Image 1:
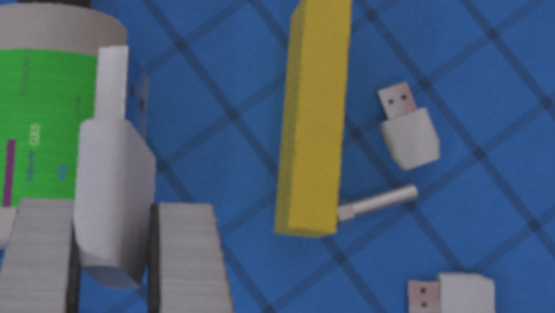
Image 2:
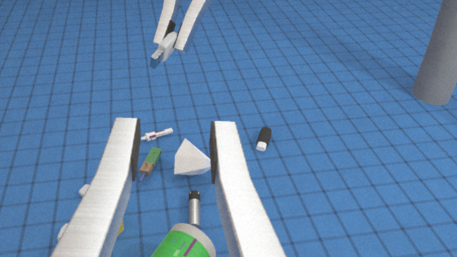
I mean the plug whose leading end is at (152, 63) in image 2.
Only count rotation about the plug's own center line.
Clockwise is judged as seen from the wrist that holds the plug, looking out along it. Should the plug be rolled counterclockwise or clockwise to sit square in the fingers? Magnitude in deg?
16° clockwise

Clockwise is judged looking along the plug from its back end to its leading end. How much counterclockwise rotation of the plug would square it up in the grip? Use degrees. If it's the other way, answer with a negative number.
-16

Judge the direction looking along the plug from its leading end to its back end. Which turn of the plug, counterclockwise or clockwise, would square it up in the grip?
counterclockwise
